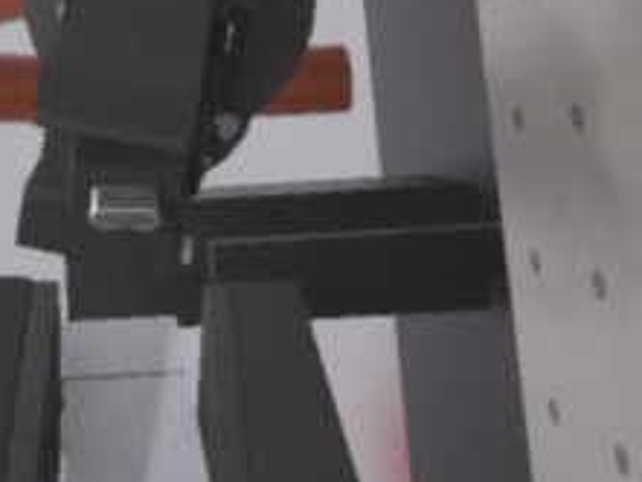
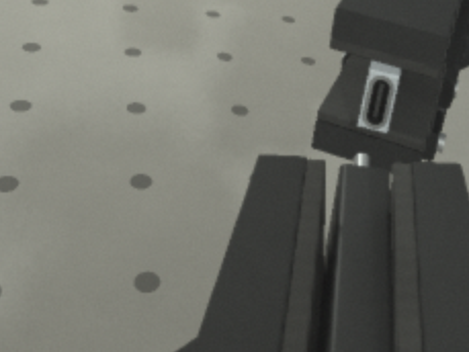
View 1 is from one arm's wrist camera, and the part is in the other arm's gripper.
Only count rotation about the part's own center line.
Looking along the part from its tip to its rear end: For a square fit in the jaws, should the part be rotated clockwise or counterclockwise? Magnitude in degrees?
Clockwise, 7.1°
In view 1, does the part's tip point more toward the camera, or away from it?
Toward
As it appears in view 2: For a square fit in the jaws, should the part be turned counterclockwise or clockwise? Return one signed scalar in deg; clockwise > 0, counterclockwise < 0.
-7.1
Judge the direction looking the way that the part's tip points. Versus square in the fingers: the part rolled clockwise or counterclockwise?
Clockwise
